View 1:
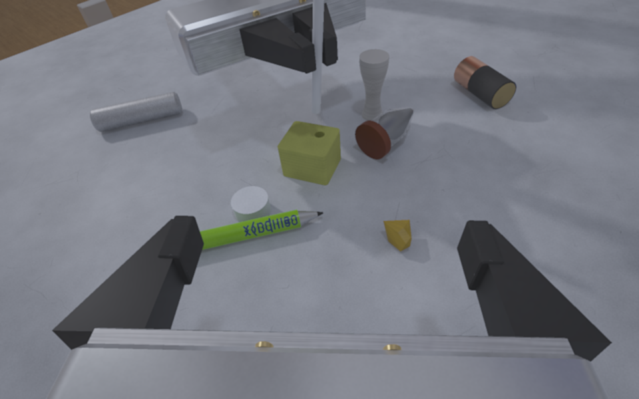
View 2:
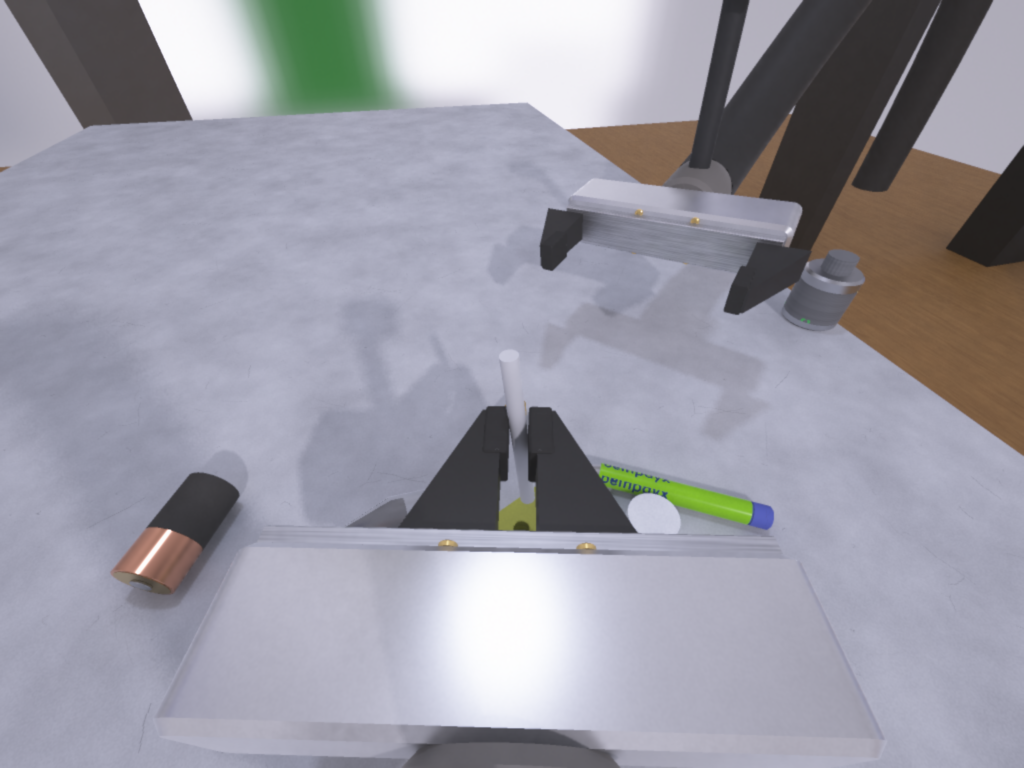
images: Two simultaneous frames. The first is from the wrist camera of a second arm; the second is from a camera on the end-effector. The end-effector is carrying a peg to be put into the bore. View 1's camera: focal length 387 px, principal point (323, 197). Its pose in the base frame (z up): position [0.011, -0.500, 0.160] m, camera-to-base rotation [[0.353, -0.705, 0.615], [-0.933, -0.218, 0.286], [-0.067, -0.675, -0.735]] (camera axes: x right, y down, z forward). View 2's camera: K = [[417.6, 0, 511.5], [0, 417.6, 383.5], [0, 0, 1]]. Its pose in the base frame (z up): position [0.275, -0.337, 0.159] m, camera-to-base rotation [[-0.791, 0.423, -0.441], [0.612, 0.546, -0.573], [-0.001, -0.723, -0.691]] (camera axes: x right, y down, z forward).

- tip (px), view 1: (316, 111)
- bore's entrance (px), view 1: (319, 134)
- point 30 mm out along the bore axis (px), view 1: (316, 98)
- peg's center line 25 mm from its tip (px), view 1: (316, 78)
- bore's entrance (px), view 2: (521, 528)
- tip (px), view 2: (527, 497)
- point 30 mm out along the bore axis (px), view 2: (522, 491)
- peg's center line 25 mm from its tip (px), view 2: (522, 460)
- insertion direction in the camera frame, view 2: [0.00, 0.72, 0.69]
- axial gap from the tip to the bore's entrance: 22 mm
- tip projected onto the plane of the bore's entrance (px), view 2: (526, 523)
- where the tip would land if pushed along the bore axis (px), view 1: (318, 136)

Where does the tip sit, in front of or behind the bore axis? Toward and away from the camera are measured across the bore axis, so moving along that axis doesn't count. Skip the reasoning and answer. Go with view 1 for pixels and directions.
in front

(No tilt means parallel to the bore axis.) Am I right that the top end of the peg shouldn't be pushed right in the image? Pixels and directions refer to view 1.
Yes

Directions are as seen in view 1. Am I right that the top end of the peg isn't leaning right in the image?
No

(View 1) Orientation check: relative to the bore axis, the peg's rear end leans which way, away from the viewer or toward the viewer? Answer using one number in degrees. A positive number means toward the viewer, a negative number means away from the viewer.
-1

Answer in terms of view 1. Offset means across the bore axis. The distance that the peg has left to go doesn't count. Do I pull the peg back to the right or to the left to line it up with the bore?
right

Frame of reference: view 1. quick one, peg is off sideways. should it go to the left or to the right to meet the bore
to the right
